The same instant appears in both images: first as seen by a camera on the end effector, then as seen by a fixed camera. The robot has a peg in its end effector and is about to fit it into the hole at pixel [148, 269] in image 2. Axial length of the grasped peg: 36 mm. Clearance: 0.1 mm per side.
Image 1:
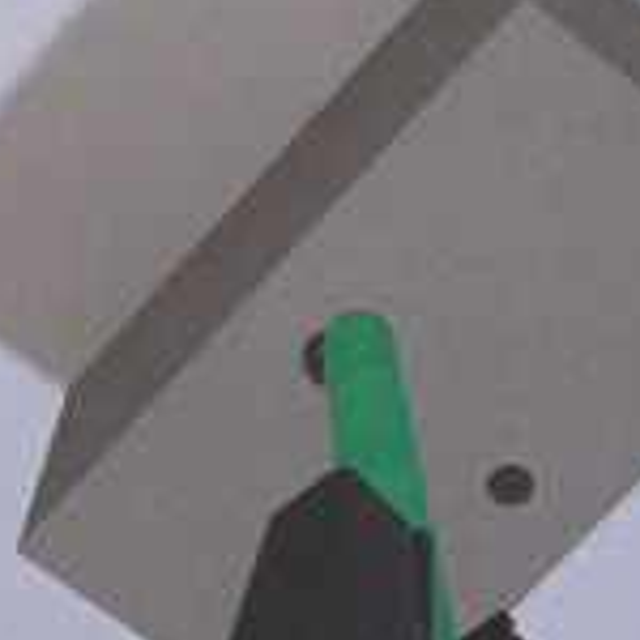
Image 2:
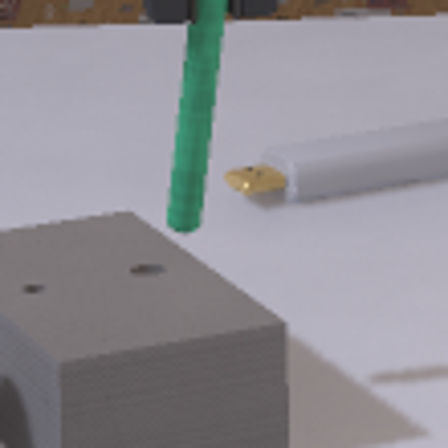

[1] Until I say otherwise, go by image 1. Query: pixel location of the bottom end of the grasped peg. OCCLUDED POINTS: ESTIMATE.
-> x=357, y=340
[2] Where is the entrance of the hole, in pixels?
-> x=336, y=359
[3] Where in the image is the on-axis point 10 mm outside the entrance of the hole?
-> x=328, y=461
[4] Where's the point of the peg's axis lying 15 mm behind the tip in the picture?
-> x=376, y=459
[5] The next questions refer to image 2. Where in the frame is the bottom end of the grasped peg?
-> x=183, y=226
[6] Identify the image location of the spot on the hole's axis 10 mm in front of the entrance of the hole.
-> x=145, y=195
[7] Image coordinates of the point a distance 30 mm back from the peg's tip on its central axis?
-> x=207, y=12
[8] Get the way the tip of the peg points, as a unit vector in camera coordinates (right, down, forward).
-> [-0.13, 0.94, 0.31]
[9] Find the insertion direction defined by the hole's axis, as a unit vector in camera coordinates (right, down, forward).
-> [0.01, 0.99, 0.15]
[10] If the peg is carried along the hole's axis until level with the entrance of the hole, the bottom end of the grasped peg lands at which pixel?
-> x=184, y=279
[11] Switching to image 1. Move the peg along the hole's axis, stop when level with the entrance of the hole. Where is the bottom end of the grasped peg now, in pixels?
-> x=361, y=276
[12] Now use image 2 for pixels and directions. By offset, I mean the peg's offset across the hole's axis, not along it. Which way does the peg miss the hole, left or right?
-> right
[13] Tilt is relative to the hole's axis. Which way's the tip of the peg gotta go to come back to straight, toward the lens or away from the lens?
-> Toward
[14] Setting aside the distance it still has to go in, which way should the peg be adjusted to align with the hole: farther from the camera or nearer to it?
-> Farther
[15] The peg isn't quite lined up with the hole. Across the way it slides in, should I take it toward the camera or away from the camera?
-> away
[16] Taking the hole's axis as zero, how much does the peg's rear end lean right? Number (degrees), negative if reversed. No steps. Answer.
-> +7
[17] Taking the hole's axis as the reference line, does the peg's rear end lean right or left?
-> Right
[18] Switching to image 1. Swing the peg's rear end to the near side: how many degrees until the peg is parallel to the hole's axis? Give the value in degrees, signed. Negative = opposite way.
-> -12
